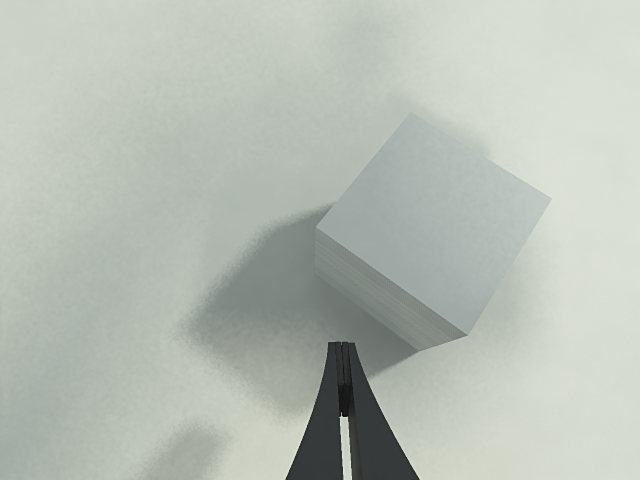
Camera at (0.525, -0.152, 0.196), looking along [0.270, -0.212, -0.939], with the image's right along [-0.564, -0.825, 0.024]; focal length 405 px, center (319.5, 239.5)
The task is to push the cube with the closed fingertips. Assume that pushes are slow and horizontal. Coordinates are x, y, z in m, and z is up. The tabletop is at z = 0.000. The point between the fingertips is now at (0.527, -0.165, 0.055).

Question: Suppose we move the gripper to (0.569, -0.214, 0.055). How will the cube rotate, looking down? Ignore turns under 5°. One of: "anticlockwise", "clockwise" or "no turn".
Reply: clockwise

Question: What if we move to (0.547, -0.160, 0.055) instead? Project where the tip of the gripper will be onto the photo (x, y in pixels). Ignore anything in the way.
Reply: (294, 317)

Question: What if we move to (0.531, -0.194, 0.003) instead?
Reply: (377, 321)

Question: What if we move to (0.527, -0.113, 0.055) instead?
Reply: (201, 457)

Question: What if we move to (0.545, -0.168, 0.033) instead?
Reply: (316, 318)

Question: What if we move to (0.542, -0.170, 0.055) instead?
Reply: (325, 313)

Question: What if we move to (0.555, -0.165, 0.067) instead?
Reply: (293, 282)
